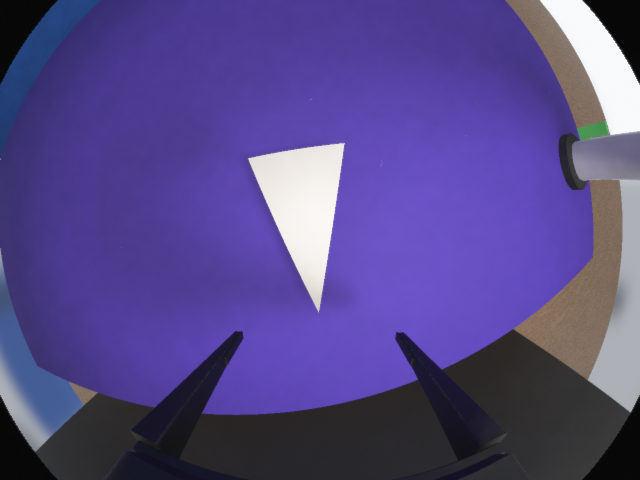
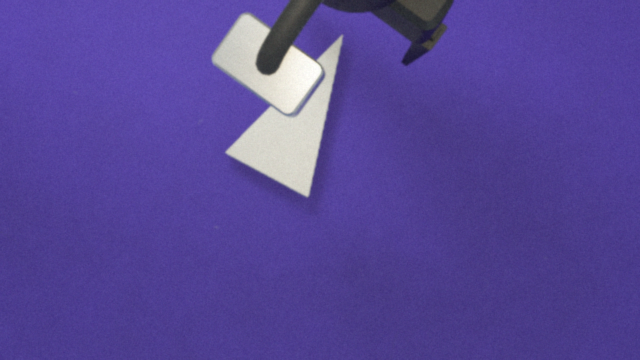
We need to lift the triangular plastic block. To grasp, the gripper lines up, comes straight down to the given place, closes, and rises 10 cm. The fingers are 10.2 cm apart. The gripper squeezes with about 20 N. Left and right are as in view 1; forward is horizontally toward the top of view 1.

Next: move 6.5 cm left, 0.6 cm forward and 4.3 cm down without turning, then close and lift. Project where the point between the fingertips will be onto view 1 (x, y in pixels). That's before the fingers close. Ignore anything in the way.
[242, 301]

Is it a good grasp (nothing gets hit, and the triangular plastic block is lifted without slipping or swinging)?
No.
